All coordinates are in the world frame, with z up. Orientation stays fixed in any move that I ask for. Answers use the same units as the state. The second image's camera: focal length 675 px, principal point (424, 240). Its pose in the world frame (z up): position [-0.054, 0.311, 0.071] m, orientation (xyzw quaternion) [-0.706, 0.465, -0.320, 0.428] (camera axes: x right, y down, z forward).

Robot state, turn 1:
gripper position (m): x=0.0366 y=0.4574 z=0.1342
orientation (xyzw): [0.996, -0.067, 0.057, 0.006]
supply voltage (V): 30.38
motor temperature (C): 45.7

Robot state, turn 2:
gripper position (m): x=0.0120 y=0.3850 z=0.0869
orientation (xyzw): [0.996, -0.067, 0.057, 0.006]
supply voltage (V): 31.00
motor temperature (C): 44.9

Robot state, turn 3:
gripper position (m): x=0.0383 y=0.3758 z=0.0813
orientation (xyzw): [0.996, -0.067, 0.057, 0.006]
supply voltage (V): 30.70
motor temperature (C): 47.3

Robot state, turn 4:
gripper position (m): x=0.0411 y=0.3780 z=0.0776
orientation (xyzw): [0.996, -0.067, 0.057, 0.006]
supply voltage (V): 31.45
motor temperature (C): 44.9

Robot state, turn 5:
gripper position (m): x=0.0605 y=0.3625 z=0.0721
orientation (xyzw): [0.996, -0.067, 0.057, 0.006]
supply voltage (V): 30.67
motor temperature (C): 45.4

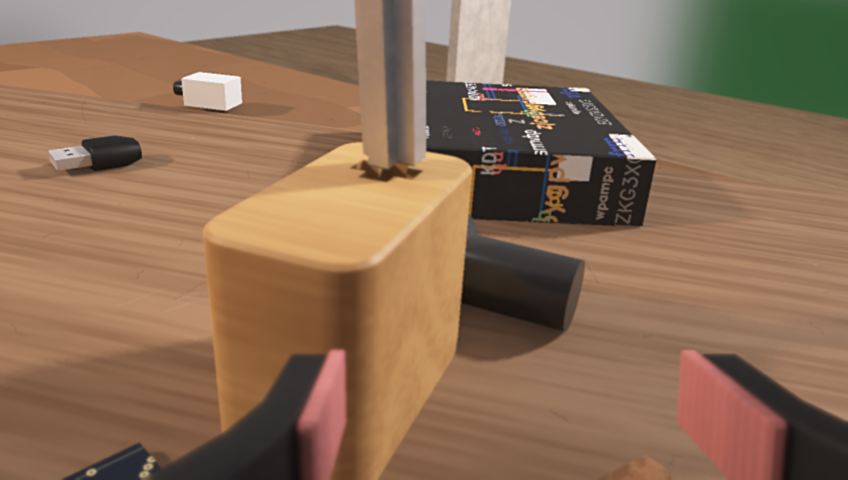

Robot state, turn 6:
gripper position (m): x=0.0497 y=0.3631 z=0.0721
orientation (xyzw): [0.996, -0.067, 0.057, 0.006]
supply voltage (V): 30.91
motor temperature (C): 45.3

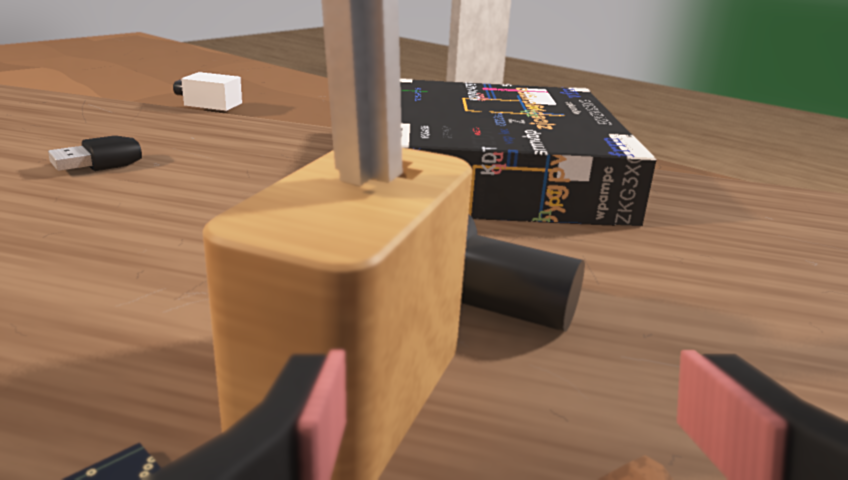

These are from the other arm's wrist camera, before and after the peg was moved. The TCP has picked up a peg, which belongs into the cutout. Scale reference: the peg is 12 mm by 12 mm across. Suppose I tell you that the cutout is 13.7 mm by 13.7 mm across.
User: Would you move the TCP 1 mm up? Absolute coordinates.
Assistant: x=0.0497 y=0.3631 z=0.0731
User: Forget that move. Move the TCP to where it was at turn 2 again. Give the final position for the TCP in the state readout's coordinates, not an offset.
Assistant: x=0.0120 y=0.3850 z=0.0869
